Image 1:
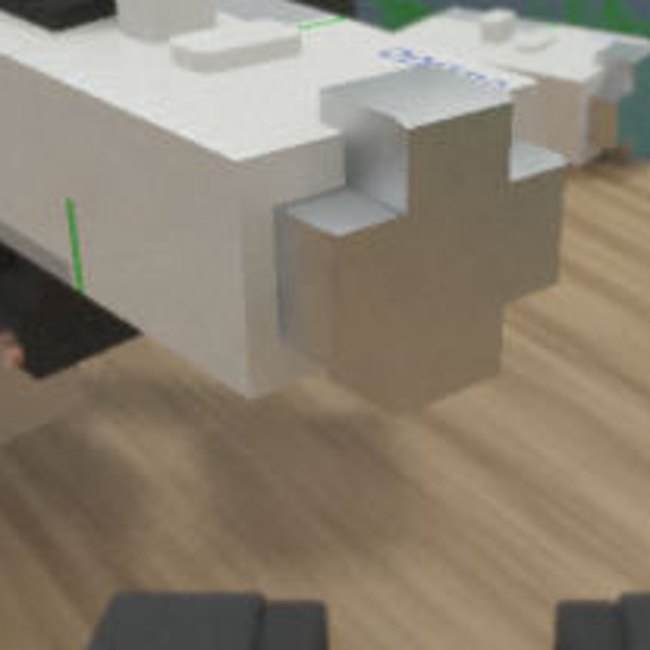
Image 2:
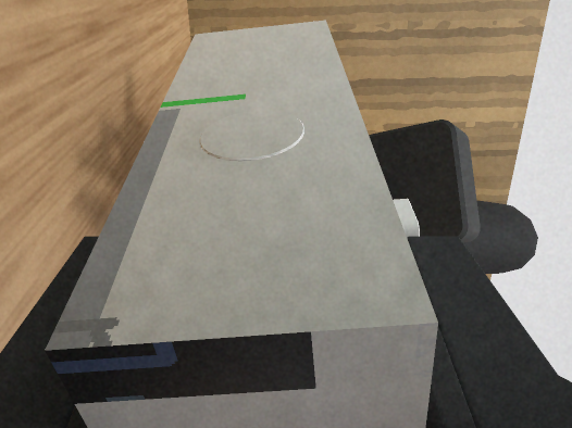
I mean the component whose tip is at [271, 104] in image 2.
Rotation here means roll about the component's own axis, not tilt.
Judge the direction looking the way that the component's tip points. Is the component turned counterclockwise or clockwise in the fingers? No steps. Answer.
Counterclockwise

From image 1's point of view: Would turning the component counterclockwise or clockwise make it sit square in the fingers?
Counterclockwise

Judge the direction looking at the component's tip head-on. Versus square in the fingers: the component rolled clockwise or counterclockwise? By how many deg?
Clockwise, 6°

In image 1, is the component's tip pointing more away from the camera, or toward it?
Toward
